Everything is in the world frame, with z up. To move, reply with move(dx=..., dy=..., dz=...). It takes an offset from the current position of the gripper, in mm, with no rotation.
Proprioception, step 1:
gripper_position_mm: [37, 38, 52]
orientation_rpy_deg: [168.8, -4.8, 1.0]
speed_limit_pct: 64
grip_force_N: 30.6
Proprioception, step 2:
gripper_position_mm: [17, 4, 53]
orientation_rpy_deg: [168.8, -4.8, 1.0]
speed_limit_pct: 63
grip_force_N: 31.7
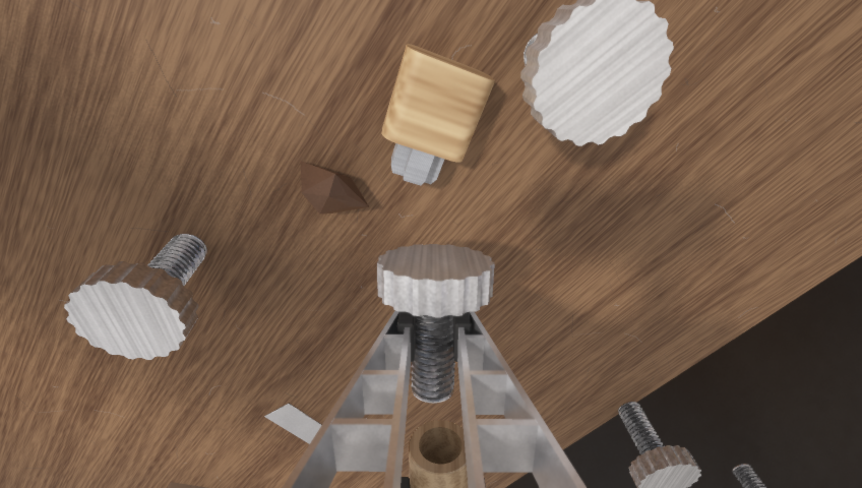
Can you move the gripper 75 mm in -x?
move(dx=-75, dy=0, dz=0)

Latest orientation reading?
[168.8, -4.8, 1.0]
